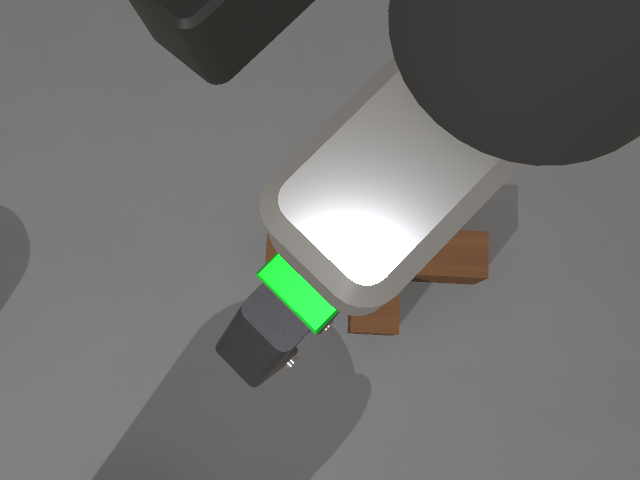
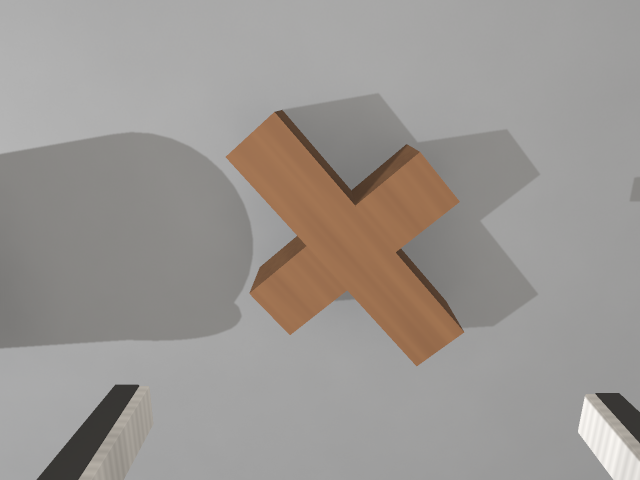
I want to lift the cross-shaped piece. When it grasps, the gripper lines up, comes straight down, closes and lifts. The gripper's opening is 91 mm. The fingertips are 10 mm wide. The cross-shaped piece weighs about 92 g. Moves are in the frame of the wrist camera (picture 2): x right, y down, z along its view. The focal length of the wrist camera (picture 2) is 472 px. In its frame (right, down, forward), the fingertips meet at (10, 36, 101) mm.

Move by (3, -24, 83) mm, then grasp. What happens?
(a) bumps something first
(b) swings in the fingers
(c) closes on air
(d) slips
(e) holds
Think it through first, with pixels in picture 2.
Open fingertips: (236, 268) and (470, 272)
Their height above the table: 43 mm
Way in: clear.
Between the pads: nothing. They close 10 mm short of it.
Answer: c
